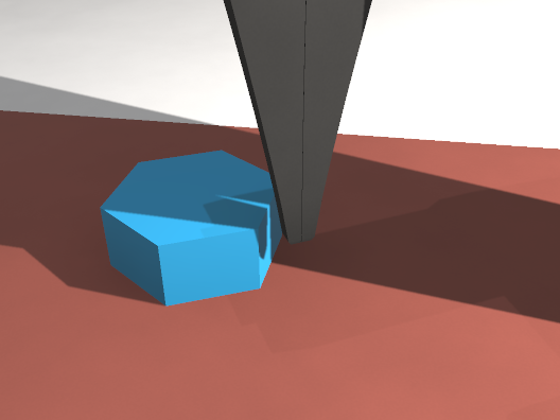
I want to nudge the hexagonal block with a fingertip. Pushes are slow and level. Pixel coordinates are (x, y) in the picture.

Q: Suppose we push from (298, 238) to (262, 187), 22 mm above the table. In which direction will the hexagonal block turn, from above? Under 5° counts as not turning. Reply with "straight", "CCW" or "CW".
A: CCW
